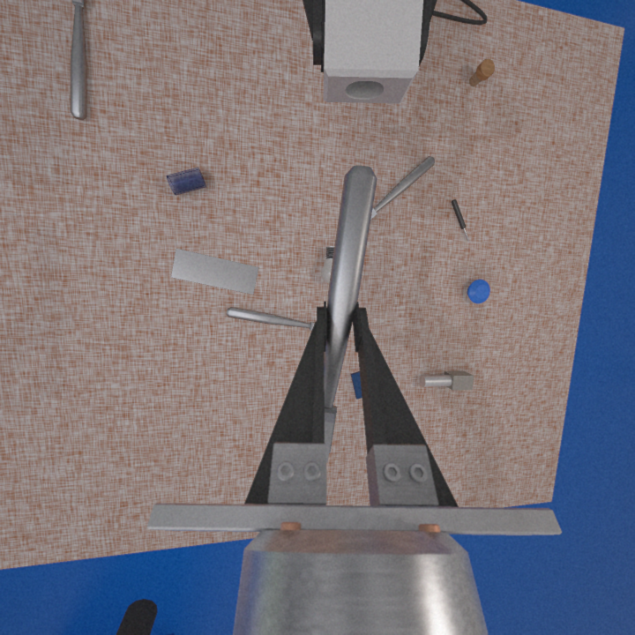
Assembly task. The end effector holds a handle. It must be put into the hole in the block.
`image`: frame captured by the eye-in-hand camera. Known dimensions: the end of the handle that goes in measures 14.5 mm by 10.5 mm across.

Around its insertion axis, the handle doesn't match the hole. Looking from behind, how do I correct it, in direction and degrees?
Clockwise by 5.6°

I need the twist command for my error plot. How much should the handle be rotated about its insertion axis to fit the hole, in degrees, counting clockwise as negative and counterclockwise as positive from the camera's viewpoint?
-5.6°

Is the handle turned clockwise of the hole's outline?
No.

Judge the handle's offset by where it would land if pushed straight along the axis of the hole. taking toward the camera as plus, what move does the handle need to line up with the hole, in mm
+4.4 mm

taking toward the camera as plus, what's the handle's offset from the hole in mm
-4.4 mm

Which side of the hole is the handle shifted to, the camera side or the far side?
The far side, 4.4 mm.

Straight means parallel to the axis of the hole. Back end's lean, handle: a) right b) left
b

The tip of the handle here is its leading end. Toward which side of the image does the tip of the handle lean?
Right

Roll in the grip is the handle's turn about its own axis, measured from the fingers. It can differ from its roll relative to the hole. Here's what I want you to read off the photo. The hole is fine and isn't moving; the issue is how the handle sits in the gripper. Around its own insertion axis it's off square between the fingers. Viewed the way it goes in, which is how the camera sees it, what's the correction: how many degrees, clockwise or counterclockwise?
5.6 degrees clockwise

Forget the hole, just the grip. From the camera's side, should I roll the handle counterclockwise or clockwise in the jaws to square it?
clockwise

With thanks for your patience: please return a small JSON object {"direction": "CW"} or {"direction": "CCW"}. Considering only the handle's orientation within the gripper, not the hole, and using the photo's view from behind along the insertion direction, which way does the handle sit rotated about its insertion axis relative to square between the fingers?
{"direction": "CCW"}
